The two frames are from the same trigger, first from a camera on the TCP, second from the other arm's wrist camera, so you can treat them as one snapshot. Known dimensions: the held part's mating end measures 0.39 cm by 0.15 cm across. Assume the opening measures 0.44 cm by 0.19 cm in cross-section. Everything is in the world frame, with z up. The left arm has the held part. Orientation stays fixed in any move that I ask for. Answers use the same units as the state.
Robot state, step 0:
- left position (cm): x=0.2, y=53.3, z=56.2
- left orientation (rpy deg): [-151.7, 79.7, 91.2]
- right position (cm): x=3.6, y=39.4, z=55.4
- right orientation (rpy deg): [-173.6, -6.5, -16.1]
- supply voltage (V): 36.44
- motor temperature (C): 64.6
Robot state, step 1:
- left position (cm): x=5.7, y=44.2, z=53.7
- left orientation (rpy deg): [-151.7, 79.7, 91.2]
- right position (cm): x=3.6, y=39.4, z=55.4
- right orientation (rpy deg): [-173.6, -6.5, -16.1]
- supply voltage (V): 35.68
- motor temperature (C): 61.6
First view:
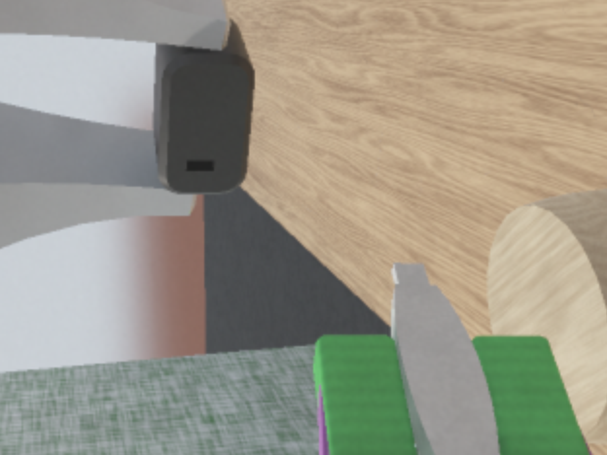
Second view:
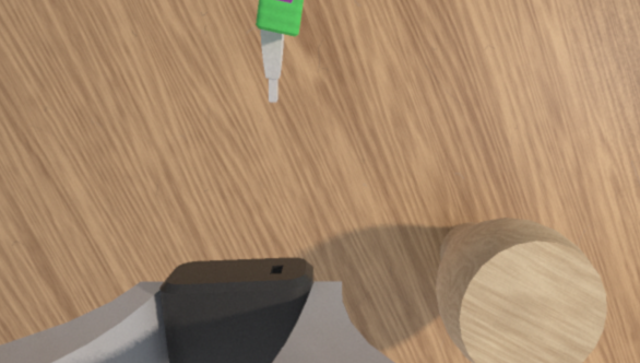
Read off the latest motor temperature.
61.6 C

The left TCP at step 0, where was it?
x=0.2, y=53.3, z=56.2
